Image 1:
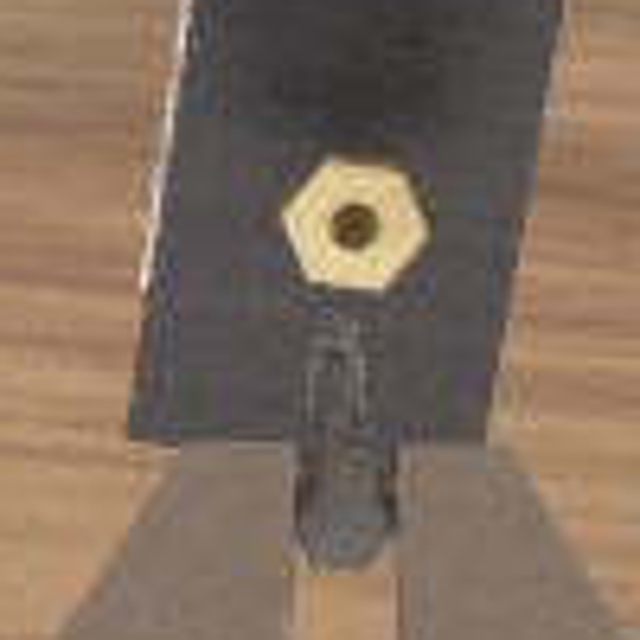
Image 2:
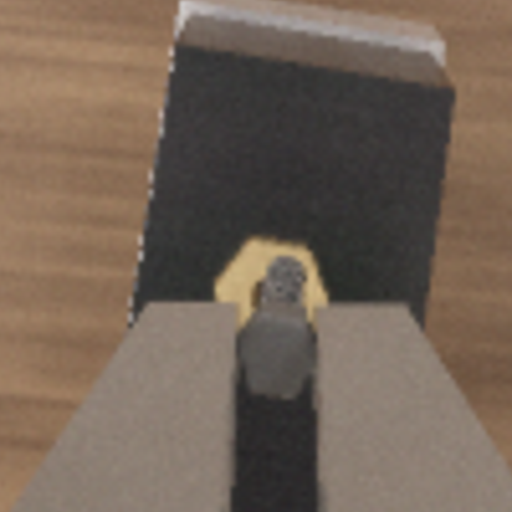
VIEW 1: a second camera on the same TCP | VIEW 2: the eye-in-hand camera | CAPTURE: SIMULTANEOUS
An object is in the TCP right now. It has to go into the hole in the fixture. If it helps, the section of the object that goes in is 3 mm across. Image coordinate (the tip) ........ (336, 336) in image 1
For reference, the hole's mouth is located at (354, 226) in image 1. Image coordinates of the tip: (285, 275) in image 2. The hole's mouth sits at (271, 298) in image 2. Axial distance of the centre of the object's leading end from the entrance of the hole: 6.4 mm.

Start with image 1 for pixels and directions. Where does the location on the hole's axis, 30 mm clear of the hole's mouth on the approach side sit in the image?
(353, 557)
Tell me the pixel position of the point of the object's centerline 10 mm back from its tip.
(340, 442)
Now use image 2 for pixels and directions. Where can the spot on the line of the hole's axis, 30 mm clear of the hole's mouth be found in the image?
(268, 460)
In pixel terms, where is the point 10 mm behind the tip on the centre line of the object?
(280, 320)
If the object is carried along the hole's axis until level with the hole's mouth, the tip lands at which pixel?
(285, 251)
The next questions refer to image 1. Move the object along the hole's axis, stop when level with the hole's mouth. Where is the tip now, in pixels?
(337, 278)
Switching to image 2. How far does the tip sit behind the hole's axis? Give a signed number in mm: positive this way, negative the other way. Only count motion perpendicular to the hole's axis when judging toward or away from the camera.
-3
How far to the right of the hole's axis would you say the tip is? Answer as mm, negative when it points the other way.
1
